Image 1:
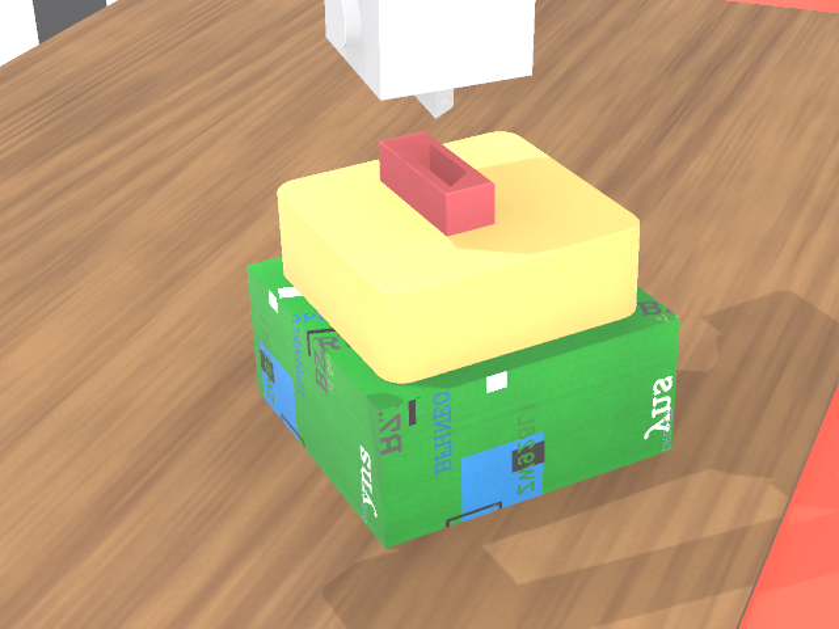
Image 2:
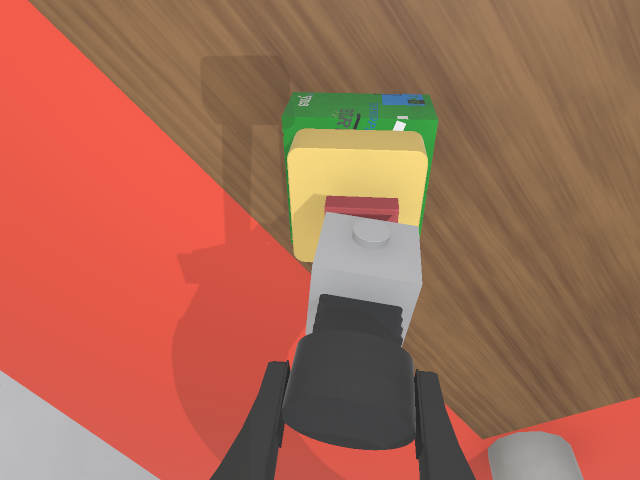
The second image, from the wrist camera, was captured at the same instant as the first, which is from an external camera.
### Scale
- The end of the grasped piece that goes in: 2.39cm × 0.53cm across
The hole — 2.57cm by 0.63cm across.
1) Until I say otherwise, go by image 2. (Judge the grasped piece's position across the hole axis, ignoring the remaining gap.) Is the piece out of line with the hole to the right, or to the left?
right

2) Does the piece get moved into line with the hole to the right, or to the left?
left

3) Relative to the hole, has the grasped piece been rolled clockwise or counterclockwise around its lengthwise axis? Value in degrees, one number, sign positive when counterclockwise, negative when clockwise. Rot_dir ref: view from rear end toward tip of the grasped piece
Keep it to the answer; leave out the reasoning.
-6
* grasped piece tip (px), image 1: [426, 94]
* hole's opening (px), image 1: [434, 160]
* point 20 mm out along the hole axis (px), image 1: [432, 70]
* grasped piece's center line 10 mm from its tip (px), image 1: [426, 48]
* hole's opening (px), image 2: [361, 220]
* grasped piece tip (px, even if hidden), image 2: [366, 239]
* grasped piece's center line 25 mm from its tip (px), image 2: [362, 283]
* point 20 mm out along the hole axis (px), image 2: [360, 249]
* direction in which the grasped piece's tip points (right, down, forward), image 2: [0.14, -0.59, 0.79]
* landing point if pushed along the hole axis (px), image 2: [366, 219]
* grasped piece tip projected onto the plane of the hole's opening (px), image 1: [428, 156]
